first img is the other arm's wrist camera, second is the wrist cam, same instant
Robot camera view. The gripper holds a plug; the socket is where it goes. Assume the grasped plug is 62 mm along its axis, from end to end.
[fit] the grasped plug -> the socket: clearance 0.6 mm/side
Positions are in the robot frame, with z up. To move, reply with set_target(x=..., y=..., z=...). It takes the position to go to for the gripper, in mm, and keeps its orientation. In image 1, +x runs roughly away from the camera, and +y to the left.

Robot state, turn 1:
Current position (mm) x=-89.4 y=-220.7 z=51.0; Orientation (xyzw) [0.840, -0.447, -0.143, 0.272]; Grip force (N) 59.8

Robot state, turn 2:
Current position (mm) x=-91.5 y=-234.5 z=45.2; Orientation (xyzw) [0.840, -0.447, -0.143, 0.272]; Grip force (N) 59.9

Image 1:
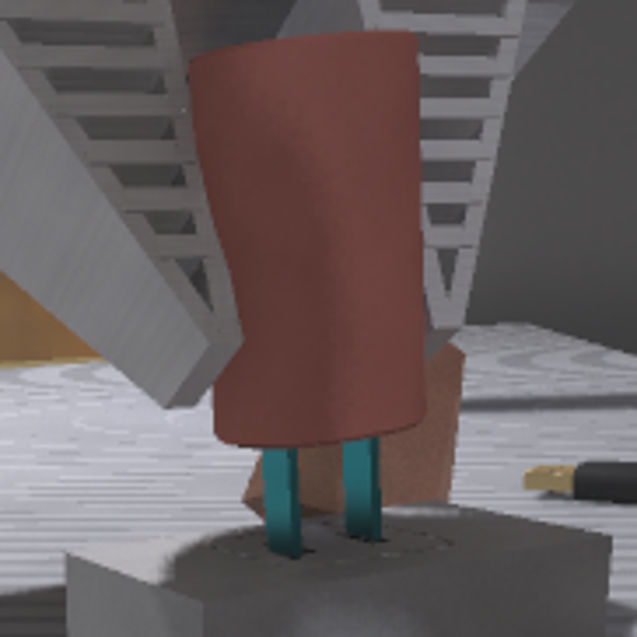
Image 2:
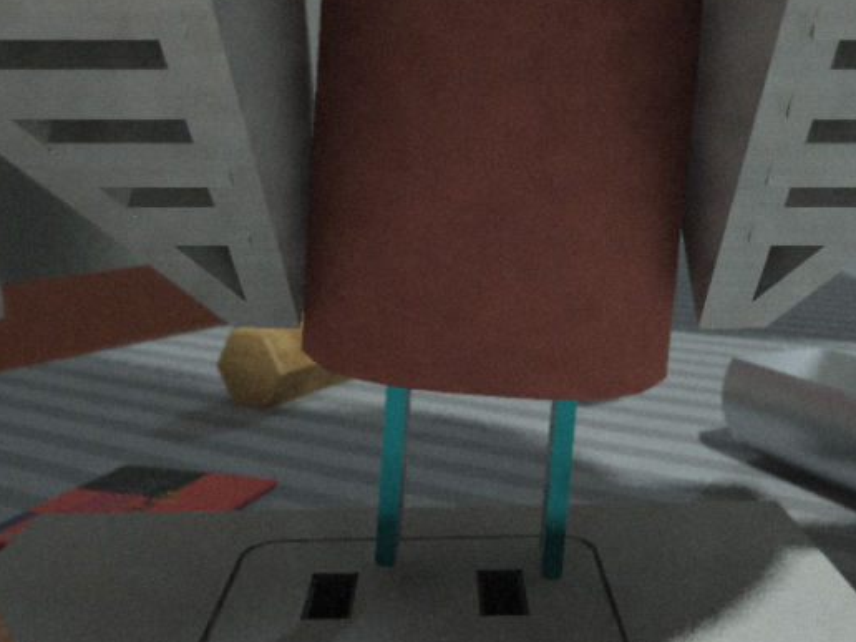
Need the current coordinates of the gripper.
x=-91.5 y=-234.5 z=45.2
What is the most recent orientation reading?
[0.840, -0.447, -0.143, 0.272]
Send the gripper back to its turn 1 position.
set_target(x=-89.4, y=-220.7, z=51.0)
